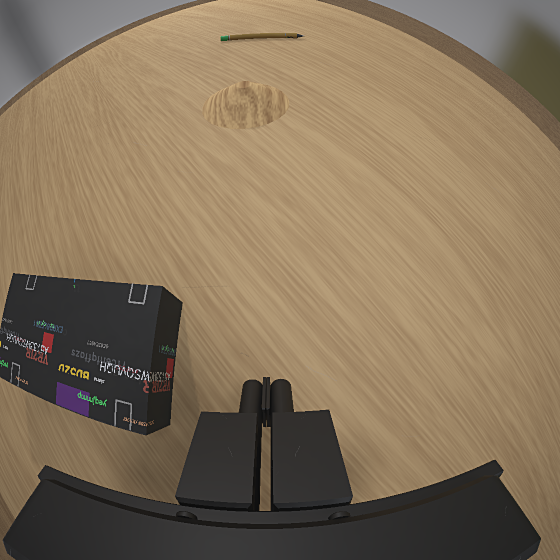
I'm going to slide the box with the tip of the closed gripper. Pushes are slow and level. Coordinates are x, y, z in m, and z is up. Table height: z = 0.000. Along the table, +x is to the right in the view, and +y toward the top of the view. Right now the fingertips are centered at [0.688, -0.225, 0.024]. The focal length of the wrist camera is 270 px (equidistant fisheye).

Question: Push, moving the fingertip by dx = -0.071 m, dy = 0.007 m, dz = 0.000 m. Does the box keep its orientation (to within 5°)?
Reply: Yes

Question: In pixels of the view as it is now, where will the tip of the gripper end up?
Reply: [124, 359]

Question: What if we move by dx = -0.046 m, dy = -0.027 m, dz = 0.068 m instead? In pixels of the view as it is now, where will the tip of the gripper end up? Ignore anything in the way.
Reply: [73, 482]

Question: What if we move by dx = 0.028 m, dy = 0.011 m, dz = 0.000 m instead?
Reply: [329, 360]
